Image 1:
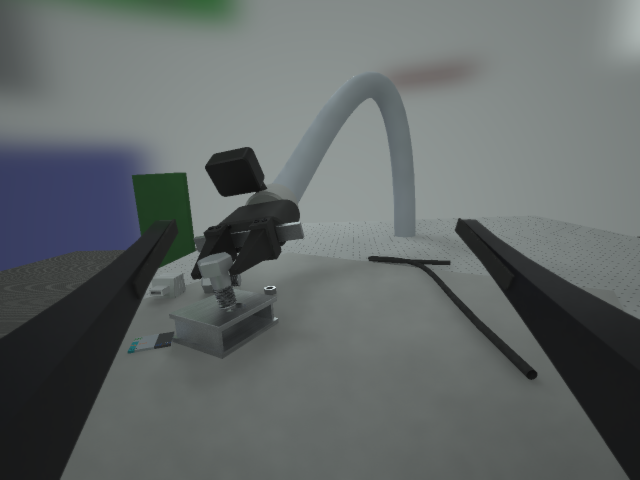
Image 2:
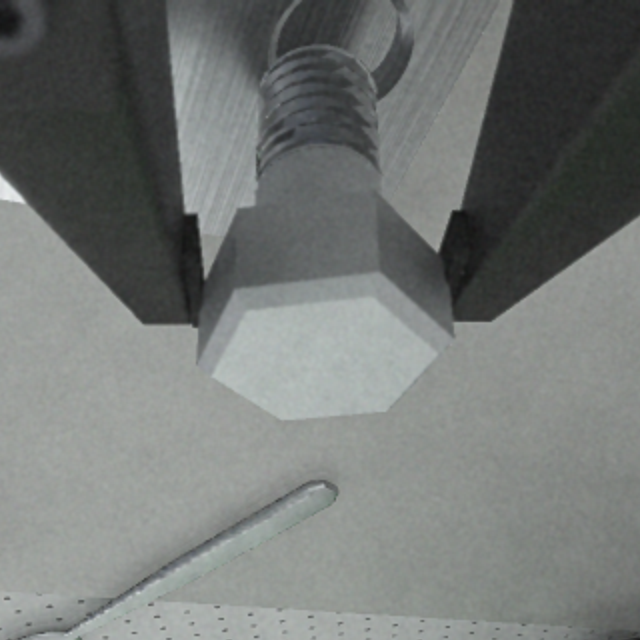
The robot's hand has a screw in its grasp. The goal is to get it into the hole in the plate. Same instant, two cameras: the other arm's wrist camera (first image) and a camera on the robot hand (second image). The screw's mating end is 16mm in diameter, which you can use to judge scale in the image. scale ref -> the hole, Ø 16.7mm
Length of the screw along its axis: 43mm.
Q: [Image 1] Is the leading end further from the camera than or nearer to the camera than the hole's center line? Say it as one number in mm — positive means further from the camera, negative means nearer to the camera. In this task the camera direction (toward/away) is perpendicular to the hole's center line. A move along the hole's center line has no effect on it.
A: -1
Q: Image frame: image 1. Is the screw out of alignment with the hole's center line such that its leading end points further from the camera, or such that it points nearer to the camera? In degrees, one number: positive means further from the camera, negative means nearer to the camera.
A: 0.9
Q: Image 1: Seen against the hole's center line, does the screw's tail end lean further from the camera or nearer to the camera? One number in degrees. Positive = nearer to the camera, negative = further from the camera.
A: 0.9
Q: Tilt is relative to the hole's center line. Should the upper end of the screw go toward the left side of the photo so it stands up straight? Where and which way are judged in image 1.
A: No
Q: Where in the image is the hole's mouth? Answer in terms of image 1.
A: (234, 307)
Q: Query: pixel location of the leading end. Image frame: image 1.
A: (228, 305)
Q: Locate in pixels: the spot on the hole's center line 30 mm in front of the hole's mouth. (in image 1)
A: (230, 273)
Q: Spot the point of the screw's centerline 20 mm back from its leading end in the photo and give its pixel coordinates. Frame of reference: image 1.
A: (221, 283)
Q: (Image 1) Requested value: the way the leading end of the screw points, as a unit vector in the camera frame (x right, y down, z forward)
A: [0.21, 0.95, 0.25]
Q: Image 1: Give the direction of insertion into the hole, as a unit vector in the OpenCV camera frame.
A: [0.05, 0.98, 0.19]
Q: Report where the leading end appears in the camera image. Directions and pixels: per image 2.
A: (316, 94)
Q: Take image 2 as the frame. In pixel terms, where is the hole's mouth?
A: (340, 52)
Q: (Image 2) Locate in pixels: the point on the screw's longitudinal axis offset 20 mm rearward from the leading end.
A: (318, 207)
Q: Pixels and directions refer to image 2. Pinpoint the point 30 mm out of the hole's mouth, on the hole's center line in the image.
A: (388, 204)
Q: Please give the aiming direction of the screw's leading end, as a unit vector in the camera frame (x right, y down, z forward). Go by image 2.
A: [0.02, -0.89, 0.45]
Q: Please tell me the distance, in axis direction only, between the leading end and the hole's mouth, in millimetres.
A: 3
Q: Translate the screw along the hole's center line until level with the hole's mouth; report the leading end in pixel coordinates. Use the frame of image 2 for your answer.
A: (312, 80)
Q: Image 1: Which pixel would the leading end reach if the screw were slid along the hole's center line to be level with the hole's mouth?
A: (228, 308)
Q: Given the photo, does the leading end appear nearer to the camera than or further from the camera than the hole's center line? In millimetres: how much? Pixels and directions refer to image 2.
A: 2 mm further
